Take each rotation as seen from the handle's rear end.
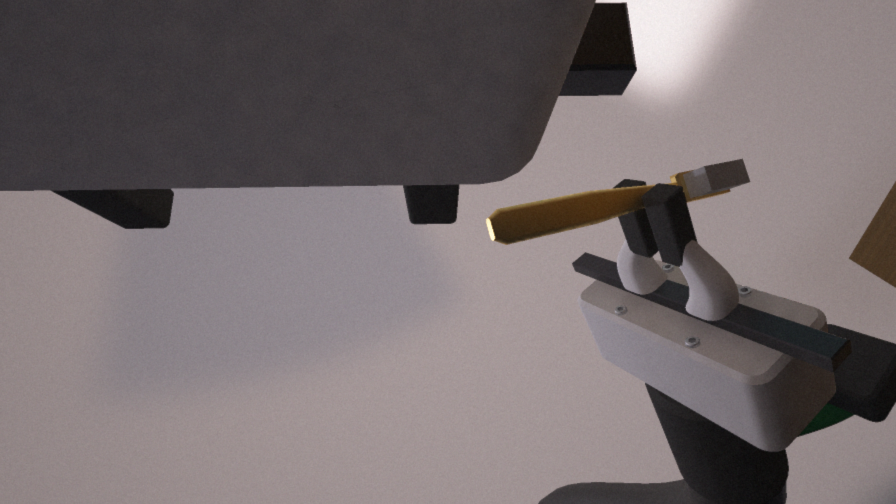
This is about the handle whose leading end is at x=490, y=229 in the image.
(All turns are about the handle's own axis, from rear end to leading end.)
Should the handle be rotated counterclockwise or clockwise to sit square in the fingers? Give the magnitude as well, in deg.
counterclockwise, 25°

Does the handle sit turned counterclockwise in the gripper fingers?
no
